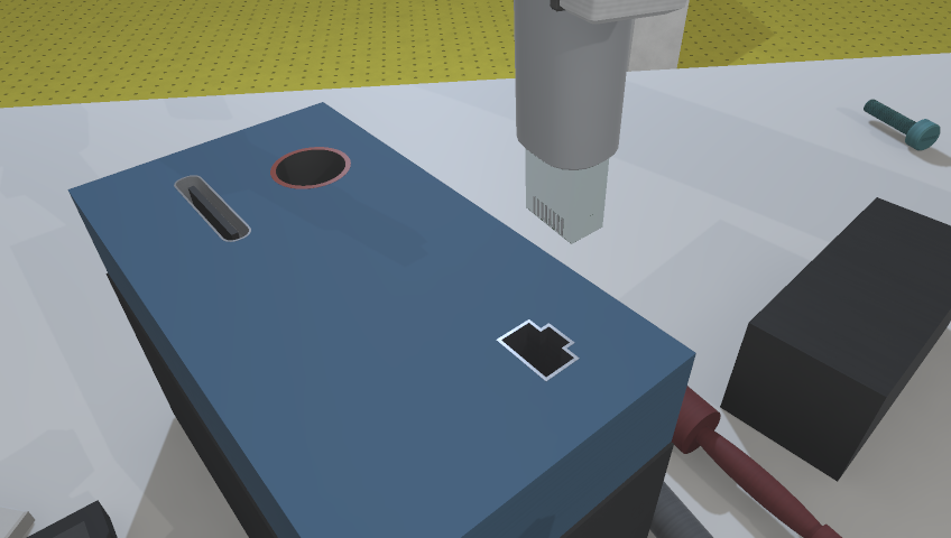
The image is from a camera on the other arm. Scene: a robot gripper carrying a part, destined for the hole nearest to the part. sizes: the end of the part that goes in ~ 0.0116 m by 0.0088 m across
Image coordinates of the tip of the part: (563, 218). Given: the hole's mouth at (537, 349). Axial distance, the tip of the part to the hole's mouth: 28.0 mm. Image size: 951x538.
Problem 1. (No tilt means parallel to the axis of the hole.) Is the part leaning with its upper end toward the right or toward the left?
Its upper end is leaning toward the left.
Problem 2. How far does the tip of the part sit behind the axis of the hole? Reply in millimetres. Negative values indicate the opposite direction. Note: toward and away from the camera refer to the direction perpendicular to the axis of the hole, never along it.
3
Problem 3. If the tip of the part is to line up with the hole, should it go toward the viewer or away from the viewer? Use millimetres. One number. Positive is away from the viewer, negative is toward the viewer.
-3
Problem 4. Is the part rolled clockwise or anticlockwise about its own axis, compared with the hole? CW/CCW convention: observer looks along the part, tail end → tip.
Clockwise
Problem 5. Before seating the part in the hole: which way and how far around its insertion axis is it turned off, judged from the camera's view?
clockwise 5°
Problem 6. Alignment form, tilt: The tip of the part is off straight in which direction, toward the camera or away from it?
The tip is off straight by 5° away from the camera.
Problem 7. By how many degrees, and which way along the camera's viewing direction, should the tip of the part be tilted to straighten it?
5° toward the camera
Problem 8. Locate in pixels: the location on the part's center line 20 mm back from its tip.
(567, 112)
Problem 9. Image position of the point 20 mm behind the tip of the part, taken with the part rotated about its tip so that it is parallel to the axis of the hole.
(572, 106)
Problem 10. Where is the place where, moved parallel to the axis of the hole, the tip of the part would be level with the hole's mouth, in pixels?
(553, 337)
